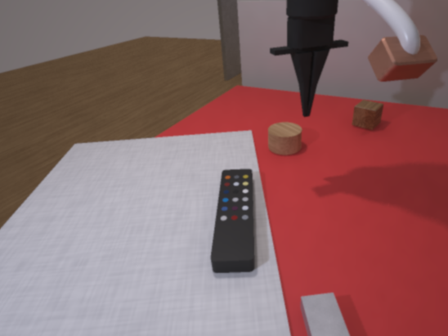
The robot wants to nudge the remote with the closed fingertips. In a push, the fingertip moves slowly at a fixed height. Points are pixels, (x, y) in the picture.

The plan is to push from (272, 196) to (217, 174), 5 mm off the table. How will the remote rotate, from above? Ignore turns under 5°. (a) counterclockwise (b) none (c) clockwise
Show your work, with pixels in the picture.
In the picture, it goes mostly left.
The center of mass is at (235, 211).
The push's line passes above the center of mass.
Pushing left, above the center of mass, turns it counterclockwise.
Answer: a
